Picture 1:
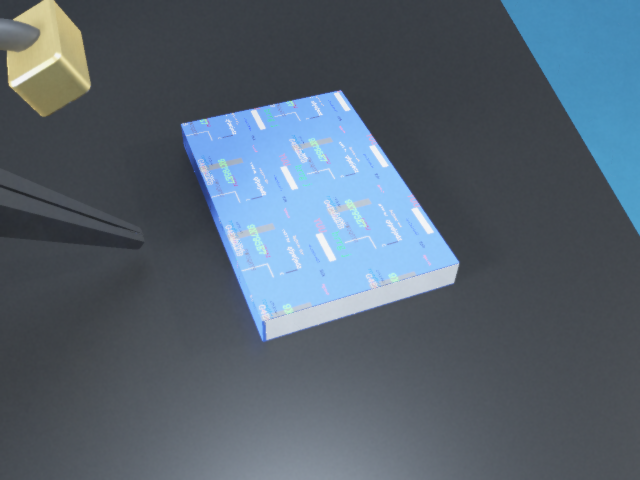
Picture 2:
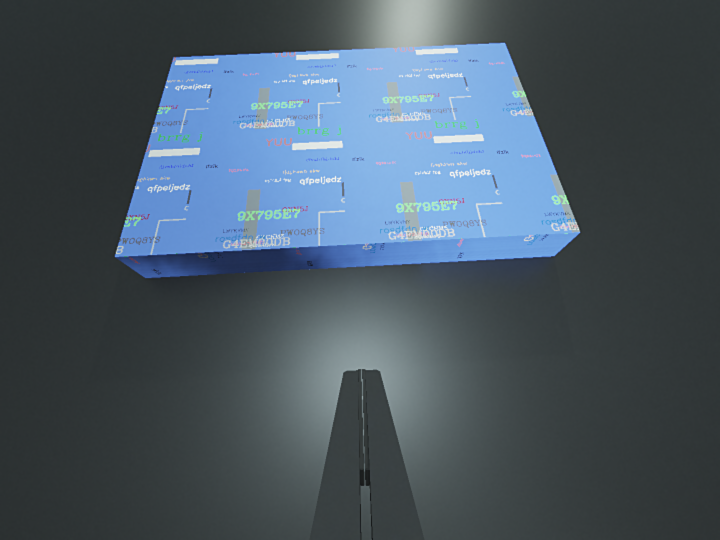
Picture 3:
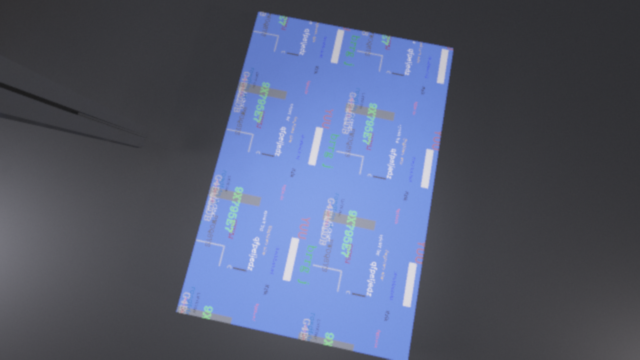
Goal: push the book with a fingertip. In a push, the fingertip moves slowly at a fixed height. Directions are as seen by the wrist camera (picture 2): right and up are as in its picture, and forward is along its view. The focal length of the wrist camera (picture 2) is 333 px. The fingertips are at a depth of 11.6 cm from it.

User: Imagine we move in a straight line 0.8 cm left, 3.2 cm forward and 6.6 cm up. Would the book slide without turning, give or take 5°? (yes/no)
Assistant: yes
